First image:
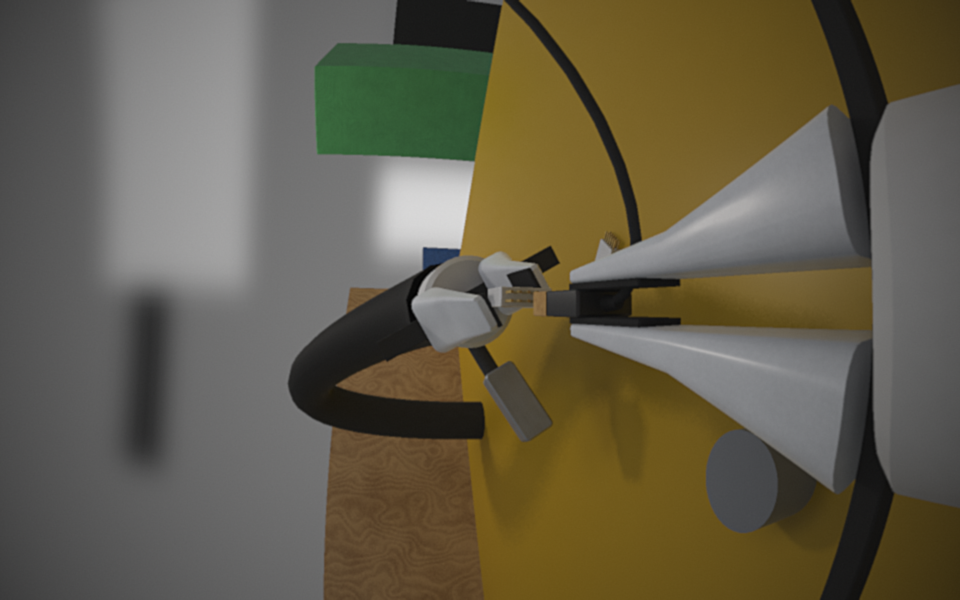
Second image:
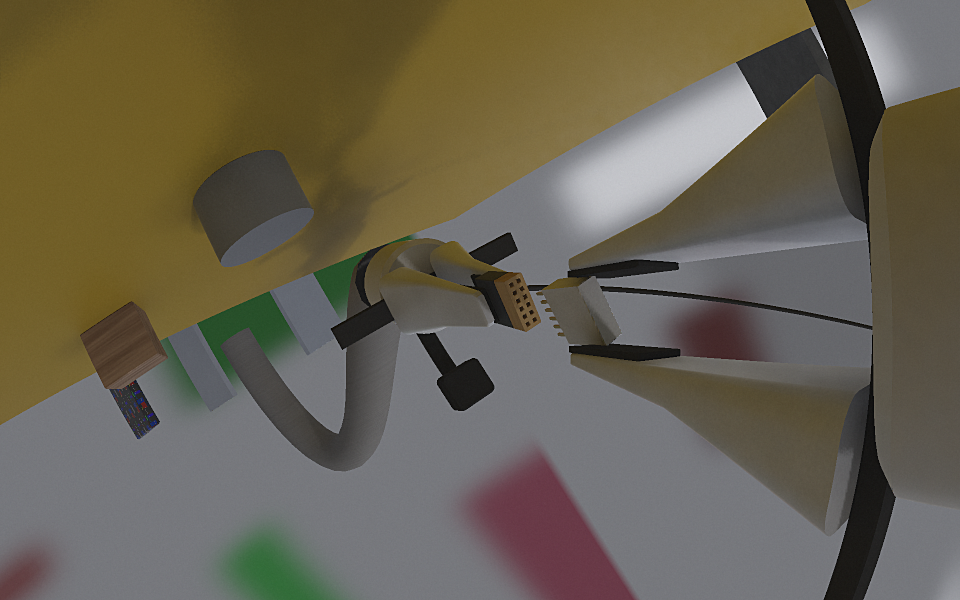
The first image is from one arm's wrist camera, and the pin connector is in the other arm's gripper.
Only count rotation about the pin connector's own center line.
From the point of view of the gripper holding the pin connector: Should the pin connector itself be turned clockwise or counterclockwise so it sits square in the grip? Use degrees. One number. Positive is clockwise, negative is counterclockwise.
30
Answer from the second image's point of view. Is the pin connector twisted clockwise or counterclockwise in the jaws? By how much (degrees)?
counterclockwise, 30°
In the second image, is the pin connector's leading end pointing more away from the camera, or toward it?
away
